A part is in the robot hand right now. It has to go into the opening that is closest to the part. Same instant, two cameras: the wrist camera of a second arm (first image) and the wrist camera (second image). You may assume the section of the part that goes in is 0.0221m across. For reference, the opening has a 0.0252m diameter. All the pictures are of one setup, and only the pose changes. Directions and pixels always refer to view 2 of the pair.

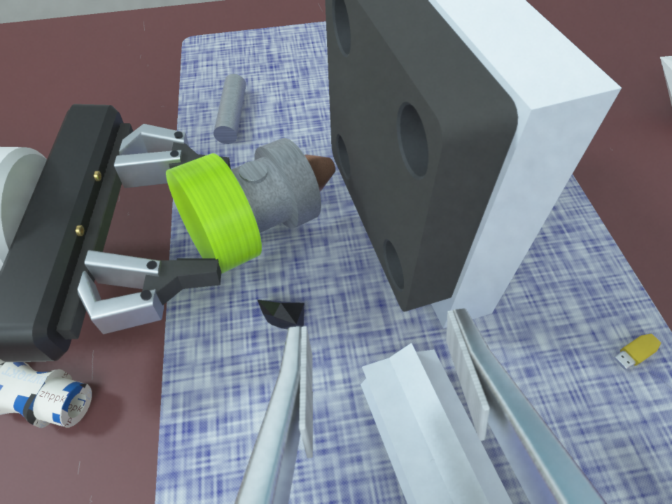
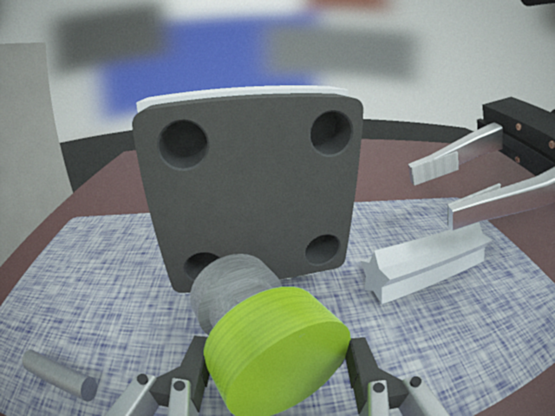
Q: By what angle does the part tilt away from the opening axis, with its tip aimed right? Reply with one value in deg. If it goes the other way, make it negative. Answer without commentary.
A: -16
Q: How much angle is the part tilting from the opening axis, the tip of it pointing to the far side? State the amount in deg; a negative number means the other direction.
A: 7
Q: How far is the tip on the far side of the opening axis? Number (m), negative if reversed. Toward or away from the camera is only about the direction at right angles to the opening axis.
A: -0.0061
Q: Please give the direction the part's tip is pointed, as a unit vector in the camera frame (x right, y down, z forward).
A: [-0.50, -0.33, 0.80]

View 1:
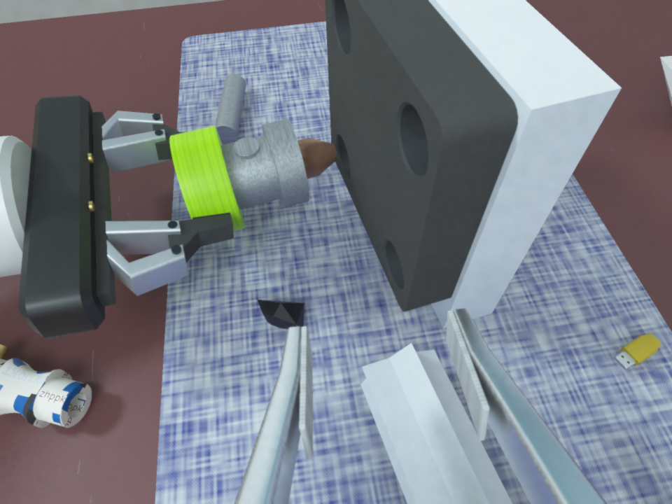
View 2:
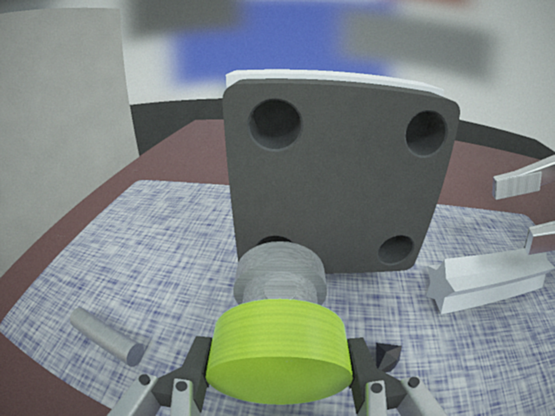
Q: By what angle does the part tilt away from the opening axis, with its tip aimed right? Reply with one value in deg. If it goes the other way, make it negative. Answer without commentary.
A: 0
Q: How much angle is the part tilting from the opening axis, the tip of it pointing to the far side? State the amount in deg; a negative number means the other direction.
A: 0
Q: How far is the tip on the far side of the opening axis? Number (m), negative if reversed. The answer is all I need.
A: -0.0088
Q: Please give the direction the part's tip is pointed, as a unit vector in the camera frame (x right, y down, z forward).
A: [0.01, -0.55, 0.84]

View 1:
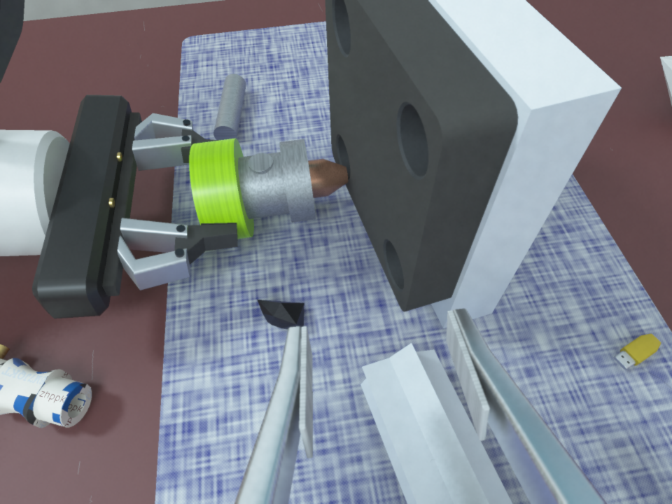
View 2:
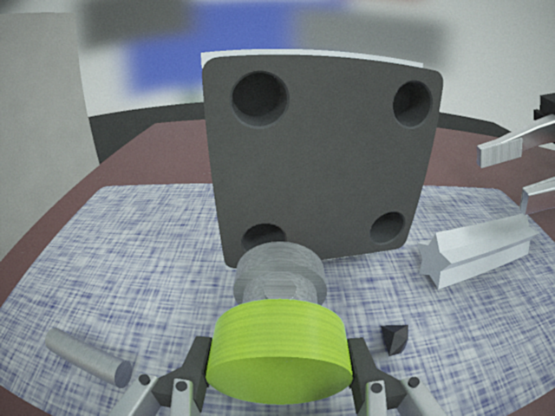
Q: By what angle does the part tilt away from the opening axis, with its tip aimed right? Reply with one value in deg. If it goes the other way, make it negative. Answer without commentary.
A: 9
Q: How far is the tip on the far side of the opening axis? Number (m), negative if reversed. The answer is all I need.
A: 0.0063
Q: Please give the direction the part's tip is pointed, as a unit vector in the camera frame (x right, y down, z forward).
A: [0.01, -0.55, 0.84]
